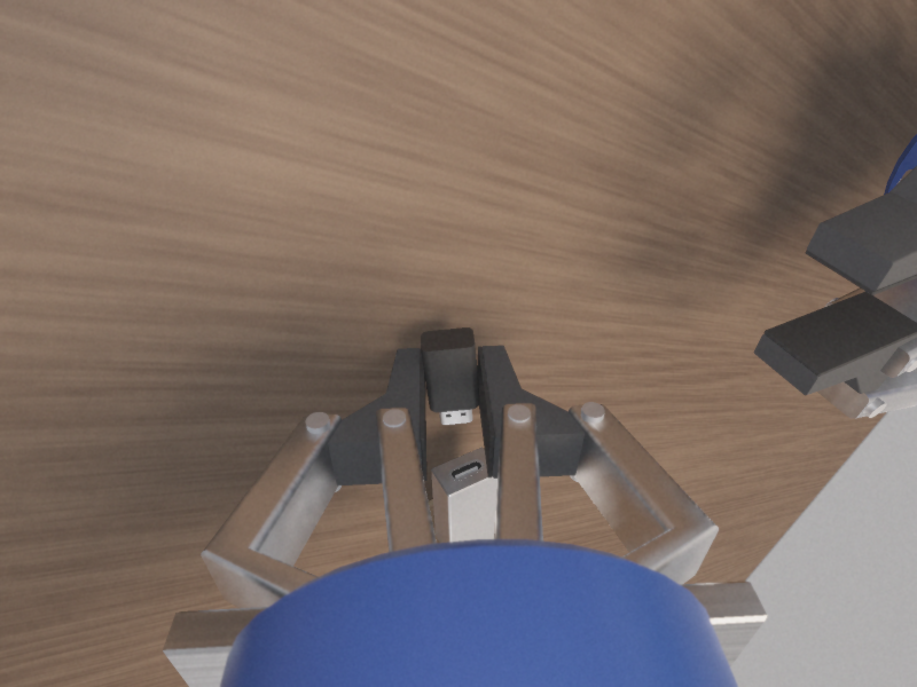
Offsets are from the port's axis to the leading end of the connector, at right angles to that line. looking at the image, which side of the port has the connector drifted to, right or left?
left
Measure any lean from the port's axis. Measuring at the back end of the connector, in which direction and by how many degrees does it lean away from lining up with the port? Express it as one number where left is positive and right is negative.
+4°
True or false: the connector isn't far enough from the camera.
False
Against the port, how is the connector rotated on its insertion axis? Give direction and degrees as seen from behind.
Clockwise 25°
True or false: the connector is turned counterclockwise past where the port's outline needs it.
False
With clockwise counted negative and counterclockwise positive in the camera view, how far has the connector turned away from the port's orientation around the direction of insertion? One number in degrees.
-25°
